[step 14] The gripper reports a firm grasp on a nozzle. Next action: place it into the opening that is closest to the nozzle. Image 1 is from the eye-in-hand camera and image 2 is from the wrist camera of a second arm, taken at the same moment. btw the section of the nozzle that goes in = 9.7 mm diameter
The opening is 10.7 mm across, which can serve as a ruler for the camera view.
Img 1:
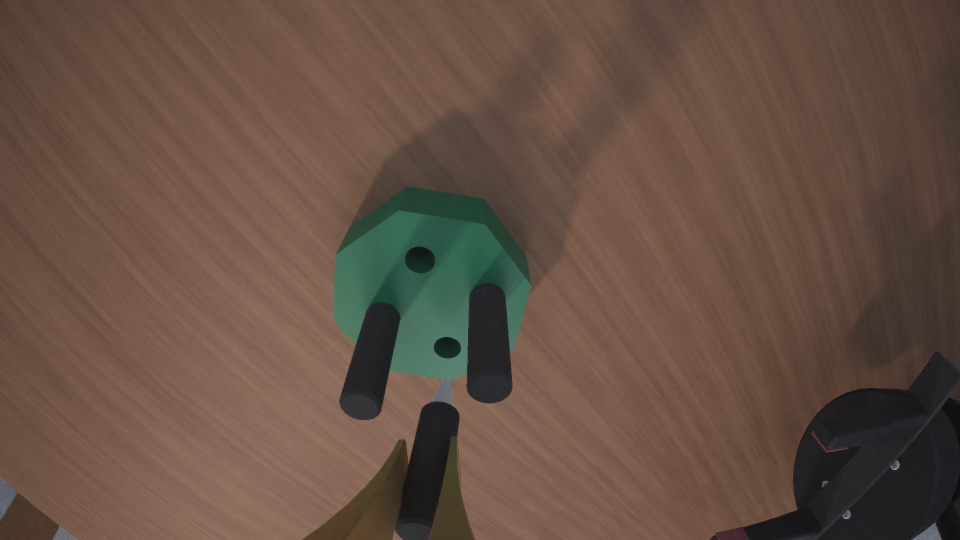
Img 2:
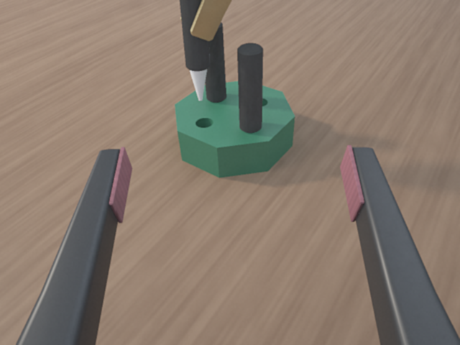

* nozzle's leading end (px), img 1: x=447, y=377
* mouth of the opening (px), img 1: x=447, y=347
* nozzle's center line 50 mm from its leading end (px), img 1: x=427, y=484
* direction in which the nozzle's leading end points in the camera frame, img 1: [0.07, -0.46, 0.88]
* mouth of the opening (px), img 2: x=204, y=122
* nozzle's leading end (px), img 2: x=200, y=99
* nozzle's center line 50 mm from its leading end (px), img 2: x=193, y=6
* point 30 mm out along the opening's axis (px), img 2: x=199, y=76
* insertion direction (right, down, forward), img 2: [0.04, 0.75, 0.66]
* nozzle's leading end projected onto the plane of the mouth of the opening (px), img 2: x=203, y=123
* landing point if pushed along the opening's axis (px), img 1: x=449, y=349

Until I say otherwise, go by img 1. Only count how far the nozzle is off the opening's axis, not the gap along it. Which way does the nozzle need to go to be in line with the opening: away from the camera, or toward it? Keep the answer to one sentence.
It needs to go toward the camera.

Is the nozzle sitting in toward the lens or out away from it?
out

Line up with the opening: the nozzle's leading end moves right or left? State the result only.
left

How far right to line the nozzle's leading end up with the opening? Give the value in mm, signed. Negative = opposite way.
-0.8

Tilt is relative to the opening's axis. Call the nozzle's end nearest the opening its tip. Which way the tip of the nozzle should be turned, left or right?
It should be turned to the left.

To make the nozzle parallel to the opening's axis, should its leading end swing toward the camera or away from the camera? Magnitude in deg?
toward, 2°

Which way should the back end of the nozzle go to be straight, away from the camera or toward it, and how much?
Away from the camera, 2 degrees.

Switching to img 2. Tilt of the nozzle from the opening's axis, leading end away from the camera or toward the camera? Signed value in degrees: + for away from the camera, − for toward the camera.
-4

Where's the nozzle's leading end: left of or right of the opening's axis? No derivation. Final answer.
left

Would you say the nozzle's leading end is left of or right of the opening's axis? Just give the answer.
left
